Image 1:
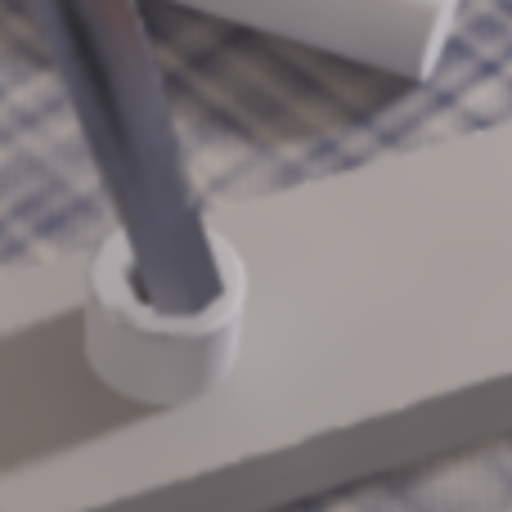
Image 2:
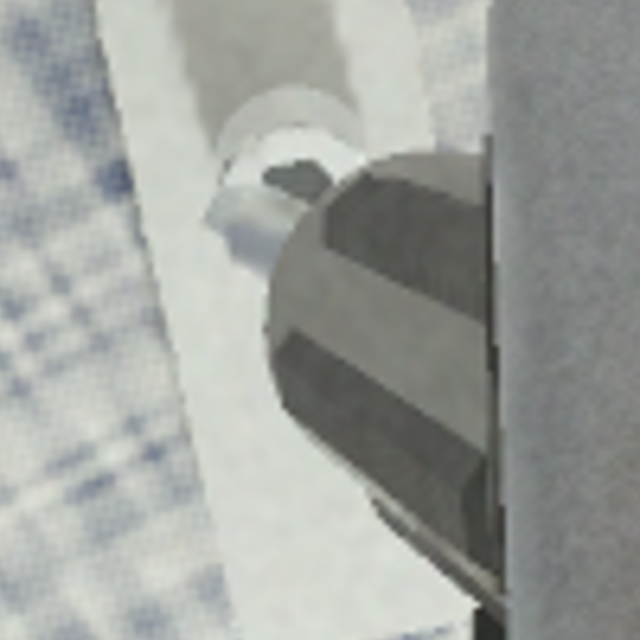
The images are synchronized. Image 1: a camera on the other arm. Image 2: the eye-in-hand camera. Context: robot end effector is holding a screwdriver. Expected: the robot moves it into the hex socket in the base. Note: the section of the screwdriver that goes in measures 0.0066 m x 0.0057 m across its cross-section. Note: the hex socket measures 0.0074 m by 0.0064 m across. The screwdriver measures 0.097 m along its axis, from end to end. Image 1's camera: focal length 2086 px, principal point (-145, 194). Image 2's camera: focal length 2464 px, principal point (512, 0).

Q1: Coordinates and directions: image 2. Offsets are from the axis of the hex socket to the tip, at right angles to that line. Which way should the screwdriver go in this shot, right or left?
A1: It should go right.
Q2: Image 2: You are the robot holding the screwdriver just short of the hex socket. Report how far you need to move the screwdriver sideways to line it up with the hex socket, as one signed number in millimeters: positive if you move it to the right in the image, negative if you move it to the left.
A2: +4.4 mm
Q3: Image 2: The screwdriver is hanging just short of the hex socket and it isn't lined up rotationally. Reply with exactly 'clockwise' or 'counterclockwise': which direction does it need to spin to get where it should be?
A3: counterclockwise
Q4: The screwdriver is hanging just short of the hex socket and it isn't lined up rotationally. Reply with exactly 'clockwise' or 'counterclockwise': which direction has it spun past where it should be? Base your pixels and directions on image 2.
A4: clockwise
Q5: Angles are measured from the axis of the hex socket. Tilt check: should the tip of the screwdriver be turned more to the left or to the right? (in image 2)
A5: right
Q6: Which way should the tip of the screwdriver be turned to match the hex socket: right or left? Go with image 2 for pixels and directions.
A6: Right
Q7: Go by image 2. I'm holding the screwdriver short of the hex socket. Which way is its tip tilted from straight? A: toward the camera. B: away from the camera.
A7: B
